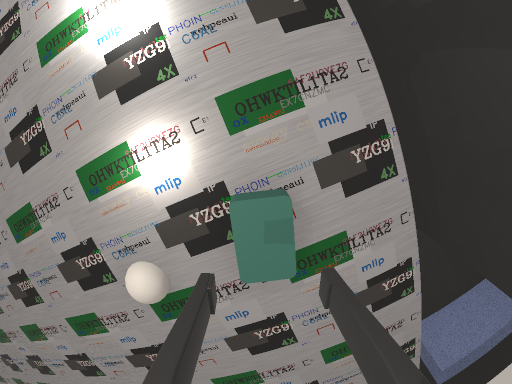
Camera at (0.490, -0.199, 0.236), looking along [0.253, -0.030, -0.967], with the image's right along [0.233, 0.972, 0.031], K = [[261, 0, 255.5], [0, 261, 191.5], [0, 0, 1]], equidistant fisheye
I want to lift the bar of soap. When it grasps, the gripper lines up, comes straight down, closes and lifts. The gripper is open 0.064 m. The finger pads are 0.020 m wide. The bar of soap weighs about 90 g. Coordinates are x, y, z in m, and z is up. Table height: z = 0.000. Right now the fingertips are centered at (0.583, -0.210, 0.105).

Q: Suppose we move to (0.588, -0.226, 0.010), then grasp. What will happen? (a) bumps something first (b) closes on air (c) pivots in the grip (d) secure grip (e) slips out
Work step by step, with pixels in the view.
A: Open fingertips: (211, 235) and (278, 234)
Their height above the table: 0.010 m
Way in: a finger hits the bar of soap at (282, 249).
Answer: a
